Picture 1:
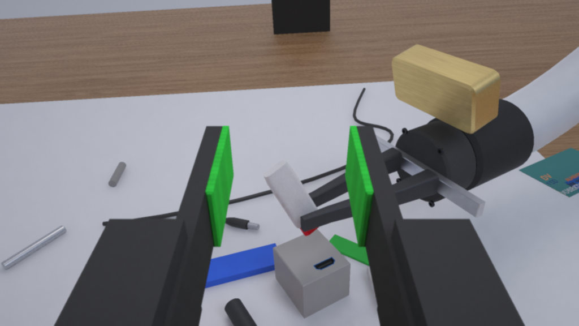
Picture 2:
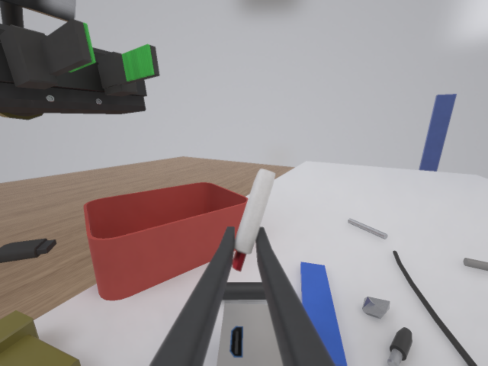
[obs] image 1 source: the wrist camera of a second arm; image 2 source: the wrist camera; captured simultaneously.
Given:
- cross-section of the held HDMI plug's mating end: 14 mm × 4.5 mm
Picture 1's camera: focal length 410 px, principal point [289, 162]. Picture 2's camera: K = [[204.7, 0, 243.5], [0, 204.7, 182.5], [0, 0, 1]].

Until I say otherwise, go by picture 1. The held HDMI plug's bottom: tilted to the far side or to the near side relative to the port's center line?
near side
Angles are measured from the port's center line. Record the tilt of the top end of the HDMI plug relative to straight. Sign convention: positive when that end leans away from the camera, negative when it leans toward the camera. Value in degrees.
4°
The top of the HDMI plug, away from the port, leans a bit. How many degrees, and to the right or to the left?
27° to the left
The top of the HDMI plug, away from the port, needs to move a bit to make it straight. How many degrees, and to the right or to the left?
27° to the right
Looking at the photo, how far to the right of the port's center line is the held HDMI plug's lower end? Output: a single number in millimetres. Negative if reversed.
-7
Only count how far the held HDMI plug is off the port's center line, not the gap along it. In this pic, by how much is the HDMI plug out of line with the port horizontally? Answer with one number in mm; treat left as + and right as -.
+7 mm
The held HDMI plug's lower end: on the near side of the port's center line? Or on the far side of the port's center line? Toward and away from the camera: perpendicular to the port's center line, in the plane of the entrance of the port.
near side
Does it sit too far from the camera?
No.
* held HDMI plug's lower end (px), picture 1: [313, 229]
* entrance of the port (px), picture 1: [325, 264]
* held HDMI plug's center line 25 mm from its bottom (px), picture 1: [295, 200]
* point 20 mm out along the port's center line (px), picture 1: [325, 242]
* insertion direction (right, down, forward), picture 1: [0.05, 0.84, 0.54]
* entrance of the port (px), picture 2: [236, 340]
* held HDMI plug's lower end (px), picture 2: [236, 265]
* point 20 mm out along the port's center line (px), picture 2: [236, 308]
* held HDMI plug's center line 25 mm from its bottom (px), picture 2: [251, 218]
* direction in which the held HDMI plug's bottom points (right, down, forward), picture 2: [-0.31, 0.94, -0.10]
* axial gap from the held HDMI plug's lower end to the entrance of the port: 37 mm
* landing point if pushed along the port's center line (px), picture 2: [236, 324]
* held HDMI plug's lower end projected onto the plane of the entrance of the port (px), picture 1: [314, 270]
